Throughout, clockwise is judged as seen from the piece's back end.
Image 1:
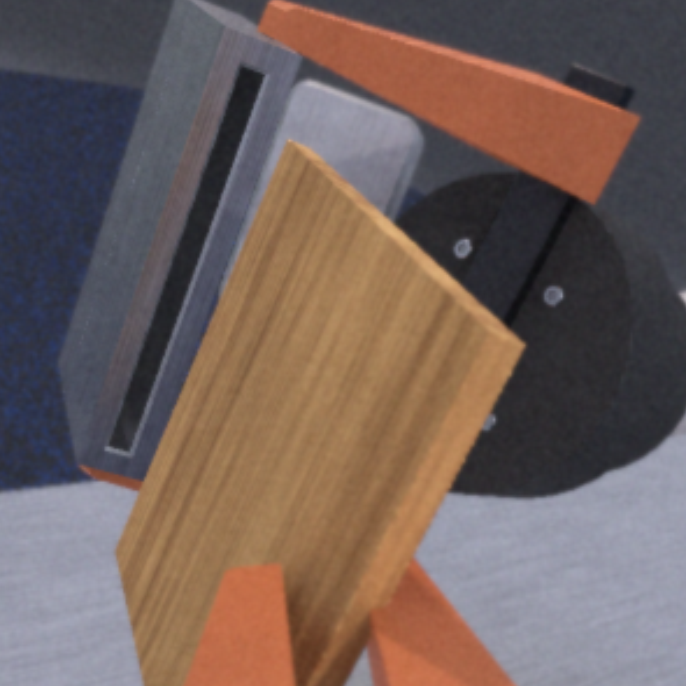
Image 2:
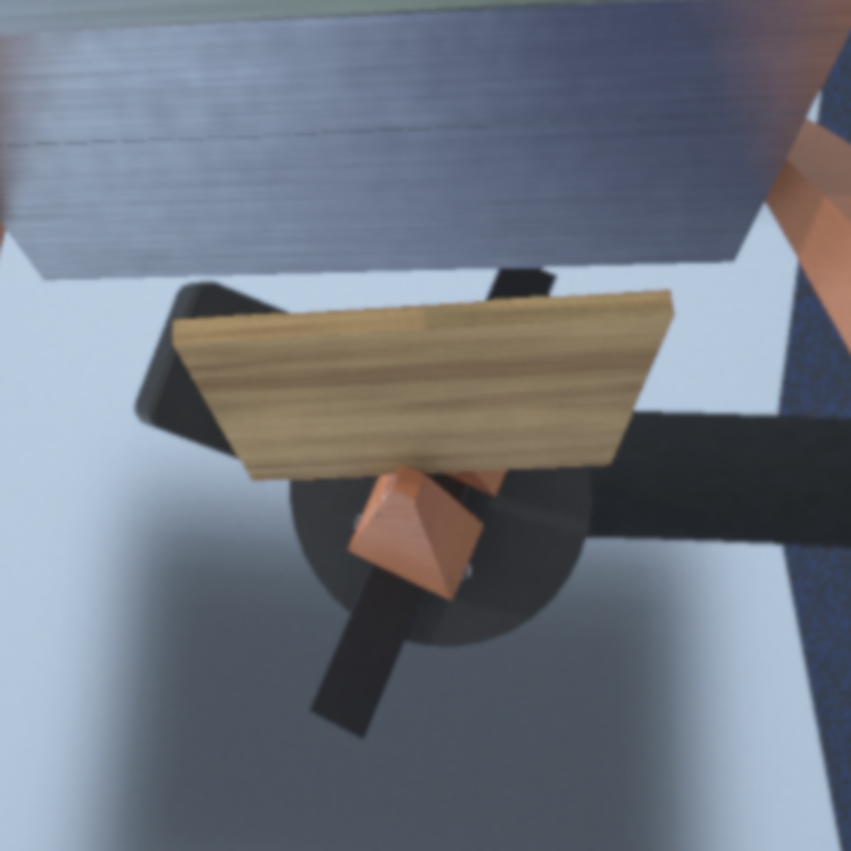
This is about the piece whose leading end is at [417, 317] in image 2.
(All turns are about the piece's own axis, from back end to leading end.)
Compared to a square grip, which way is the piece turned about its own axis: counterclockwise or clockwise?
clockwise
